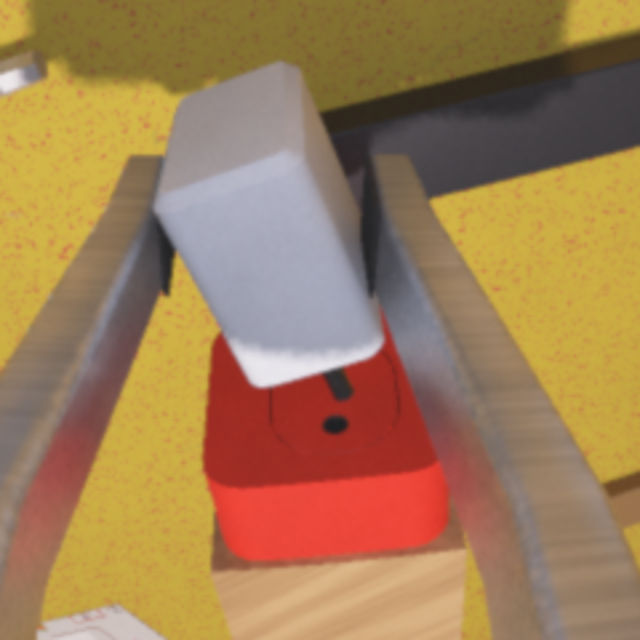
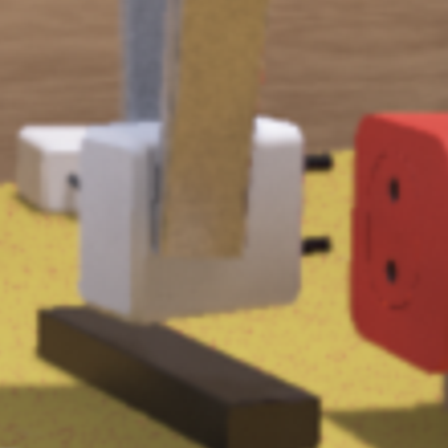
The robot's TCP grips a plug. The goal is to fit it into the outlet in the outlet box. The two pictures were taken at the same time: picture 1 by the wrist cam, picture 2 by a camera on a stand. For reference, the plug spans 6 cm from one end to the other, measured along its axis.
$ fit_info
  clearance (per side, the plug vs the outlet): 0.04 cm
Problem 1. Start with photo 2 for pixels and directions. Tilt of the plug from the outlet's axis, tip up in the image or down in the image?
Up

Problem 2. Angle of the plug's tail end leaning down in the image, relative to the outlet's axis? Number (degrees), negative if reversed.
3.6

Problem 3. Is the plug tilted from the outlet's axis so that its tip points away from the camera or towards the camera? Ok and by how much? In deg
Away, 13.6°

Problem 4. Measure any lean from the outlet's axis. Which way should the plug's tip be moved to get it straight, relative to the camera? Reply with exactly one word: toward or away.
toward

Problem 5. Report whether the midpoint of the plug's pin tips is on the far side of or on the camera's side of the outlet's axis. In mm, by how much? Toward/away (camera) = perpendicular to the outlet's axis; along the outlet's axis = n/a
Far side, 2 mm

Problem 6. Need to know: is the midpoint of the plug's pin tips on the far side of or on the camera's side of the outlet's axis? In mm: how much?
Far side, 2 mm

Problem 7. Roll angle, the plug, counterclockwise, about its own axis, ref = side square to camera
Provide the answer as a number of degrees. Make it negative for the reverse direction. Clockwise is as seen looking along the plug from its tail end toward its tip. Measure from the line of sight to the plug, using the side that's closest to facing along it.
-12.0
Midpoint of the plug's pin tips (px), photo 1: (342, 363)
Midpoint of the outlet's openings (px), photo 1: (333, 393)
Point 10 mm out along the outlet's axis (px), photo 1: (329, 361)
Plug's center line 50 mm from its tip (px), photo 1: (250, 170)
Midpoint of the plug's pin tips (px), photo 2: (329, 203)
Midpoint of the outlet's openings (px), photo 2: (392, 230)
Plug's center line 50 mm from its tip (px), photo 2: (145, 221)
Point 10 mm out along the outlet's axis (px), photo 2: (352, 231)
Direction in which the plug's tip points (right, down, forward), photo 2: [0.86, -0.03, 0.51]
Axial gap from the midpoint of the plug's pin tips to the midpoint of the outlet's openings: 15 mm
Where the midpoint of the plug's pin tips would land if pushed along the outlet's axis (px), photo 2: (388, 202)
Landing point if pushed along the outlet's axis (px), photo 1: (347, 411)

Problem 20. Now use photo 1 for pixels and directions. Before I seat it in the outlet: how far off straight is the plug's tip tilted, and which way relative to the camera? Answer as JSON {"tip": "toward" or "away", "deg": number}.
{"tip": "toward", "deg": 1.7}

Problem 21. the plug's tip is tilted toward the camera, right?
yes
